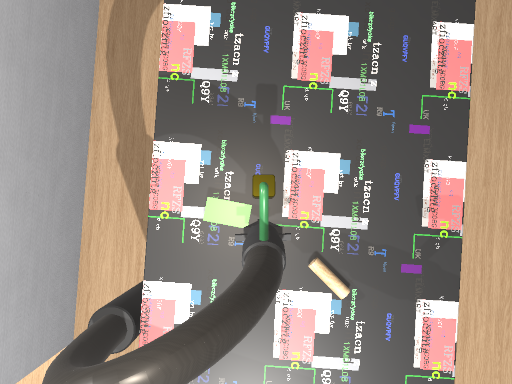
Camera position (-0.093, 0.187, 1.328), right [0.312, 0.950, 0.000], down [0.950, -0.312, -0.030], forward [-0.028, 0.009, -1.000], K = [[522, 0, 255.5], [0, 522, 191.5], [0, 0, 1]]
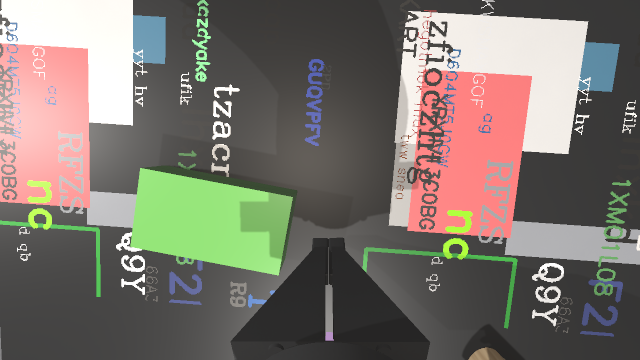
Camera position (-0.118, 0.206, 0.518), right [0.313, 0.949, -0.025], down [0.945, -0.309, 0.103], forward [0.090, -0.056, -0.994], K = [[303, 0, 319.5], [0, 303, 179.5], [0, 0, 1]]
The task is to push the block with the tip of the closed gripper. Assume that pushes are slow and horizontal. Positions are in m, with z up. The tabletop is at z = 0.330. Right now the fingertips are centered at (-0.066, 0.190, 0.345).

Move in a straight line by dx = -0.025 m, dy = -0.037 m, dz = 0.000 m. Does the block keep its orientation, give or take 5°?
Yes

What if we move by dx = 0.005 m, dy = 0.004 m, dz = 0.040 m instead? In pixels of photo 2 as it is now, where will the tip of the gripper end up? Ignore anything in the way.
(340, 277)

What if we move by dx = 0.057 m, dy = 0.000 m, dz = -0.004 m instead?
(357, 325)
